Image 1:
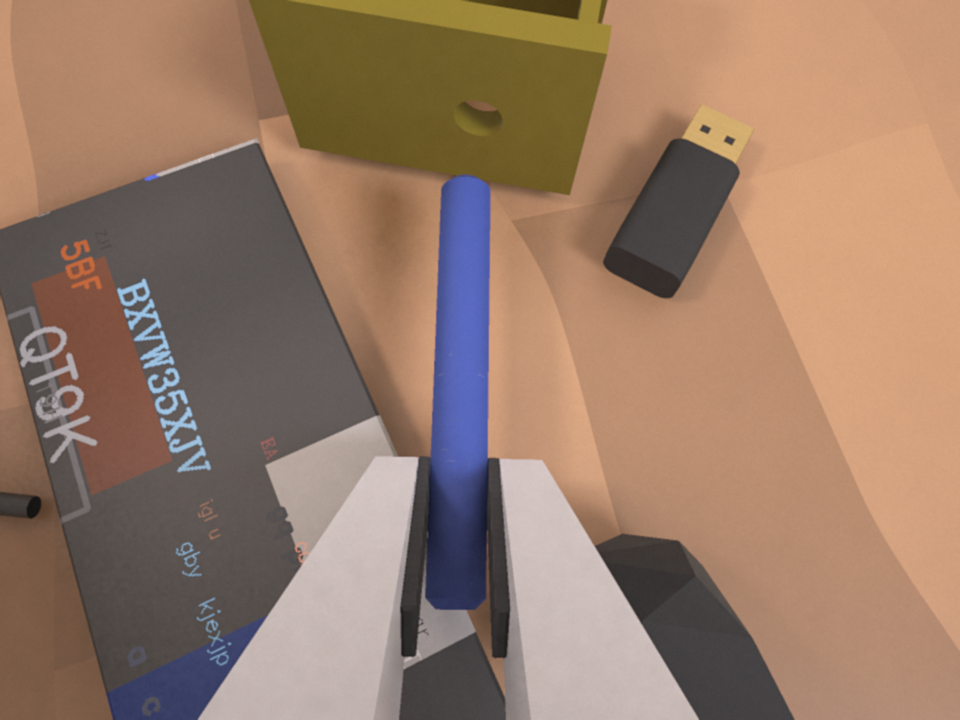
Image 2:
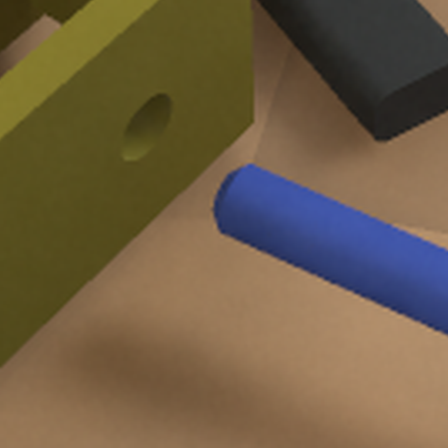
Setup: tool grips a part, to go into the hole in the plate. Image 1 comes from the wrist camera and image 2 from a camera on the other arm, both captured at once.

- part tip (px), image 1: [466, 184]
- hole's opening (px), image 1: [478, 118]
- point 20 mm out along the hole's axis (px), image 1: [455, 215]
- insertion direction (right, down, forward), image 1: [0.19, -0.92, 0.35]
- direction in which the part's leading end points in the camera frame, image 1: [0.01, -0.94, 0.34]
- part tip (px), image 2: [225, 193]
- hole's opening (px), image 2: [146, 127]
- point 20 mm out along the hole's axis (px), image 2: [283, 214]
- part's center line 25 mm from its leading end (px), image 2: [422, 281]
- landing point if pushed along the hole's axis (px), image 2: [149, 144]
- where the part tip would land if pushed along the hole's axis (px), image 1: [478, 131]

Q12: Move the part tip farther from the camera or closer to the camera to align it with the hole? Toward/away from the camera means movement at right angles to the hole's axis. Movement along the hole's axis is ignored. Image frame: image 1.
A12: closer

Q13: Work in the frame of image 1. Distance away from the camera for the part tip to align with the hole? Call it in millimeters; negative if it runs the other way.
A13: -3

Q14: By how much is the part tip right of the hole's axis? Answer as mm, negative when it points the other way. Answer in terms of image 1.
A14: +1

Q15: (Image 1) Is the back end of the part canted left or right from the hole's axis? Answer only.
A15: right

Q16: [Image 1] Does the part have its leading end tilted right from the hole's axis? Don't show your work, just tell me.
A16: no

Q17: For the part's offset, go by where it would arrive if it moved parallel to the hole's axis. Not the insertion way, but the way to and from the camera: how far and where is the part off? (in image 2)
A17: 3 mm too far from the camera

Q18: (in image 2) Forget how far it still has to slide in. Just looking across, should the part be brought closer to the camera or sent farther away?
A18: closer

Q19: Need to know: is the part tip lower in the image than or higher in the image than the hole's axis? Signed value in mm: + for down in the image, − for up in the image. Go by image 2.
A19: +2

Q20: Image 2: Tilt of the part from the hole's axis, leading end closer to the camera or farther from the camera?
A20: closer

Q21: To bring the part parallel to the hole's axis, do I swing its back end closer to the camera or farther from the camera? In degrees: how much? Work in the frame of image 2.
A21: closer, 6 deg
